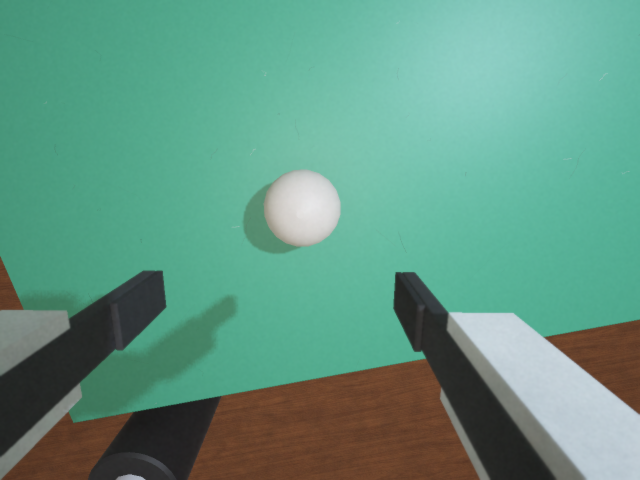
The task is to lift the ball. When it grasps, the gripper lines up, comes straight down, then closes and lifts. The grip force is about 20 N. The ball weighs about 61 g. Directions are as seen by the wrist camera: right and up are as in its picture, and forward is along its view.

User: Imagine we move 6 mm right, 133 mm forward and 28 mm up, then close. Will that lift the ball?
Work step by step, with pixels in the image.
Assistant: Open fingertips: [251, 226] and [363, 227]
Their height above the table: 36 mm
Way in: clear.
The fingers overlap it by 21 mm from their tips.
Width at the pads: 53 mm
Once gripped, the pads press on it about 20° from head-on.
Weight: about 61 g
Center of mass: [302, 208], 13 mm horizontally from the middle of where it's gripped
The pads can hold that.
Answer: Yes

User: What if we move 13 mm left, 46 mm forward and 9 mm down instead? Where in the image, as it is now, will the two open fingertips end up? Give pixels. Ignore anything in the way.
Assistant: [180, 294] and [348, 295]

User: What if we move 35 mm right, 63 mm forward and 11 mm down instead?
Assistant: [281, 293] and [434, 294]
